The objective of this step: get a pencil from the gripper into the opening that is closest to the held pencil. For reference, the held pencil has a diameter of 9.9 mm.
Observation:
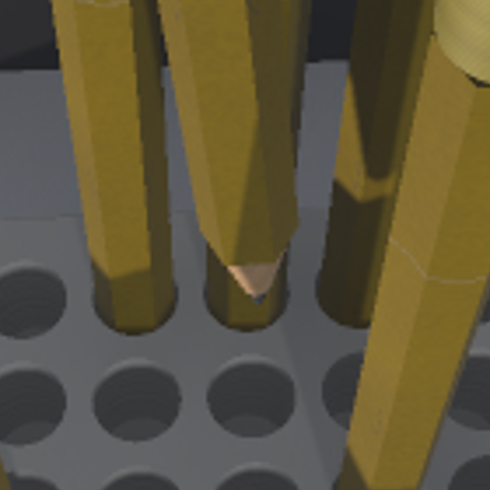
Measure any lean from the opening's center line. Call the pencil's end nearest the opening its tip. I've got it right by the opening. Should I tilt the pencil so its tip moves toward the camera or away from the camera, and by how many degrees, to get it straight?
Tip away from the camera, 3°
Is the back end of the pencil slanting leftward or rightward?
It slants leftward.
